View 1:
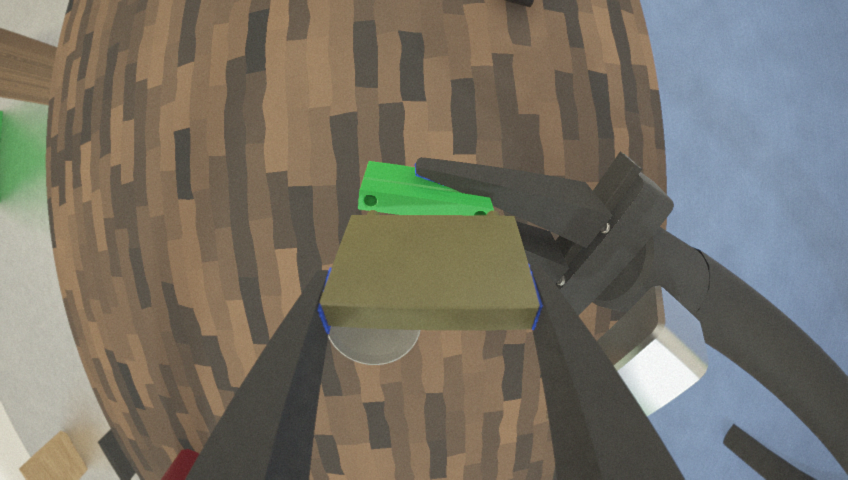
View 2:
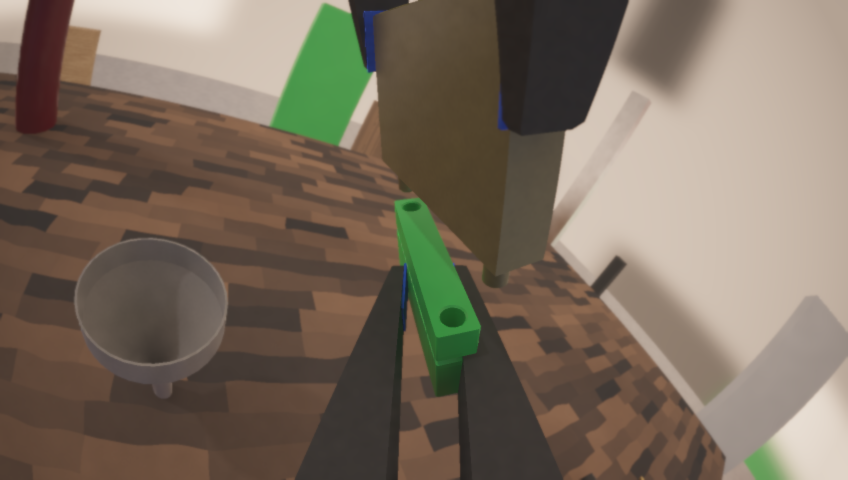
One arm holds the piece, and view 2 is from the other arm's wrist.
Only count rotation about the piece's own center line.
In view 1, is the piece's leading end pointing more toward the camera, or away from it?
away
